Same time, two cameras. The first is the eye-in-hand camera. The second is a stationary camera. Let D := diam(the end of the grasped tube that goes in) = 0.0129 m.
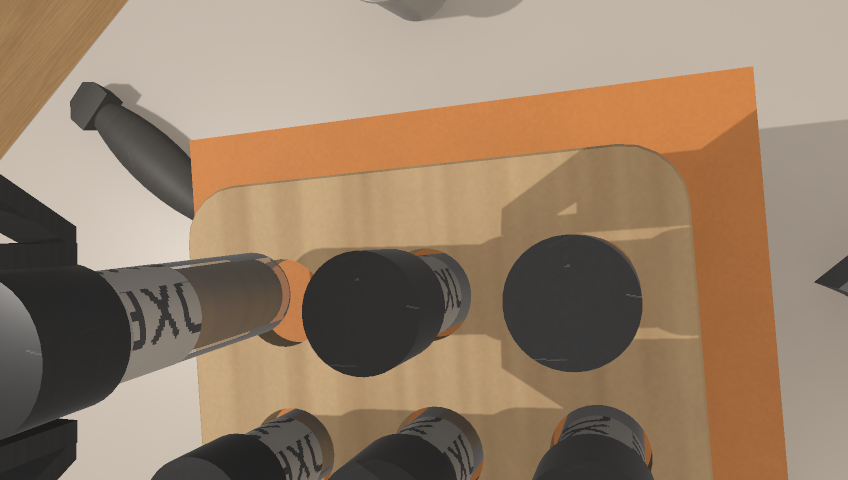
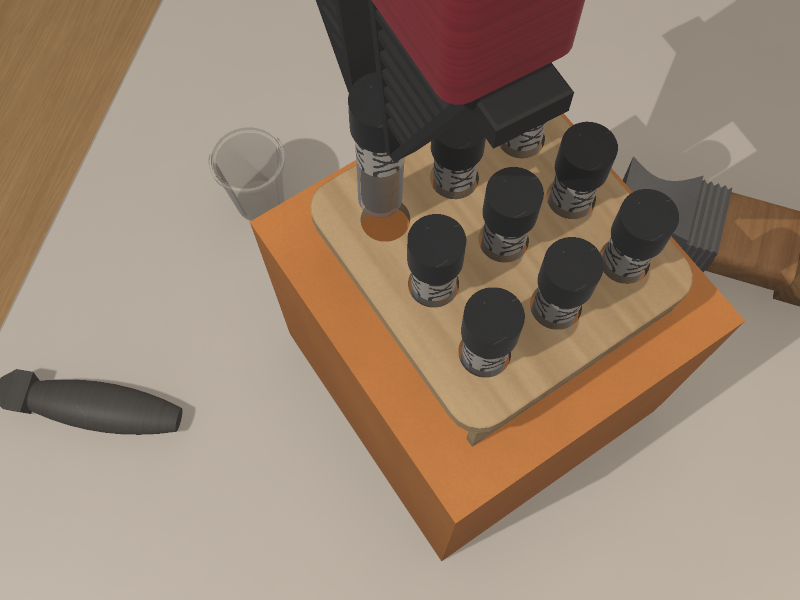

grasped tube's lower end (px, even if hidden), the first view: (256, 292)
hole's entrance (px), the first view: (283, 302)
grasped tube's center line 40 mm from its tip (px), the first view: (72, 335)
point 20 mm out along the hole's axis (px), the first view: (218, 315)
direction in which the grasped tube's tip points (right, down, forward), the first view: [0.27, -0.04, 0.96]
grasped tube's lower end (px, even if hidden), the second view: (380, 199)
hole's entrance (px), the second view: (385, 219)
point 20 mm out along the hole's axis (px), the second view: (383, 186)
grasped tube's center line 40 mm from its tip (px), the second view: (380, 126)
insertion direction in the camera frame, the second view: [0.01, 0.37, 0.93]
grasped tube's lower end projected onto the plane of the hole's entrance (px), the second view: (381, 213)
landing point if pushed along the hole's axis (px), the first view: (282, 288)

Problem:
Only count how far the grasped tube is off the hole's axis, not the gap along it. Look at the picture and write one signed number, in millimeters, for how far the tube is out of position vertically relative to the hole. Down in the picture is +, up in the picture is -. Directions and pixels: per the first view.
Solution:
-2.4 mm

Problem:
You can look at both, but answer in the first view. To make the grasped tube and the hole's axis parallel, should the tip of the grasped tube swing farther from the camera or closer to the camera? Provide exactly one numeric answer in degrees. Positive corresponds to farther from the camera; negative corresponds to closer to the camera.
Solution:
0

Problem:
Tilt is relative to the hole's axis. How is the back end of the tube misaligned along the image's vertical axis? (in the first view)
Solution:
Tilted down

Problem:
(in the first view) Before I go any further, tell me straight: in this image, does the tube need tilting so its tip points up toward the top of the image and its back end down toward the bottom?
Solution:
No

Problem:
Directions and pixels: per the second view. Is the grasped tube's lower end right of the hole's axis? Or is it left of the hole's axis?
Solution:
left

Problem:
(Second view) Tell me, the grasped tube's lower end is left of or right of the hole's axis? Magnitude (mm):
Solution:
left, 1.2 mm

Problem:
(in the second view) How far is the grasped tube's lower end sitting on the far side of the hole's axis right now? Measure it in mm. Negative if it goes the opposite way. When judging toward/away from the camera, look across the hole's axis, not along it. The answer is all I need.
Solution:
2.1

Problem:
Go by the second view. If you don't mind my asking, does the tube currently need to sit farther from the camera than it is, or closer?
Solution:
closer
